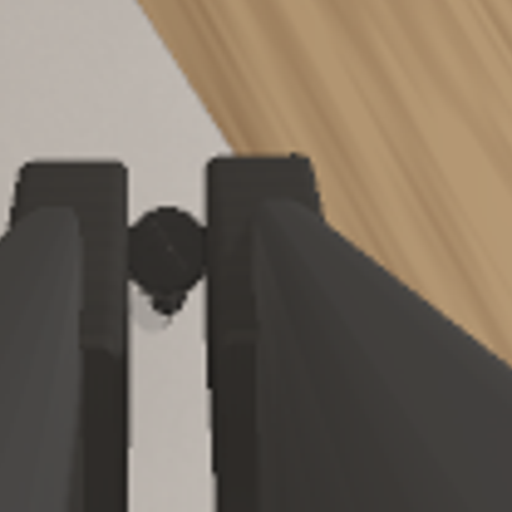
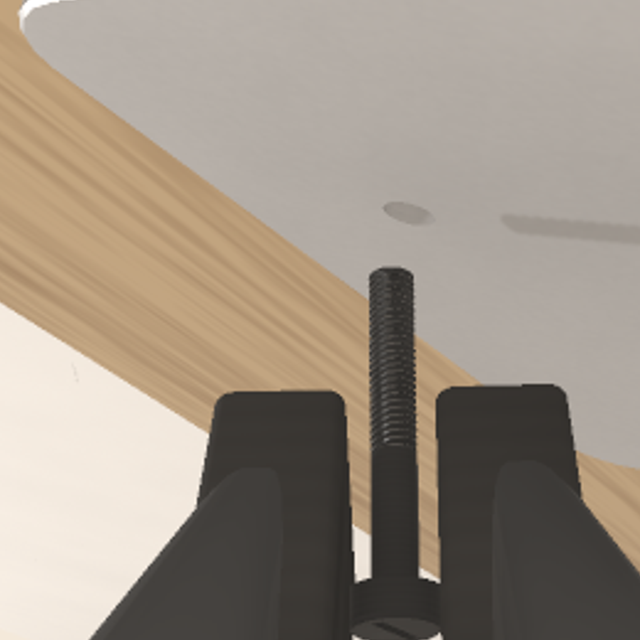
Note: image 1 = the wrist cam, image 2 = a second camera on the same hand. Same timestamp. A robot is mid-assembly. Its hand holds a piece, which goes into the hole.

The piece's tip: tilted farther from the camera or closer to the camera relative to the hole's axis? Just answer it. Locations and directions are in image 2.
farther
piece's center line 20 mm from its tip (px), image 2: (395, 579)
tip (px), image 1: (167, 295)
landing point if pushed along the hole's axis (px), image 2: (408, 213)
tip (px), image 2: (391, 276)

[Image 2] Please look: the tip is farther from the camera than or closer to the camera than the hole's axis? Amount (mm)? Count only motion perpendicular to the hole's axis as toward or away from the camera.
closer, 0.1 mm
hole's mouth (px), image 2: (409, 214)
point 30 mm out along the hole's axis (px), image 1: (264, 196)
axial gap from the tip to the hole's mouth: 4.5 mm

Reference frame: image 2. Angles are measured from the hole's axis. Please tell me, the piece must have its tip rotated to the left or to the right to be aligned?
To the right.
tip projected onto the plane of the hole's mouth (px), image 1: (153, 310)
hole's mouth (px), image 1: (152, 309)

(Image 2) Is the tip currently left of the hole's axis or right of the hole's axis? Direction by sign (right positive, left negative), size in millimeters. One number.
-0.1
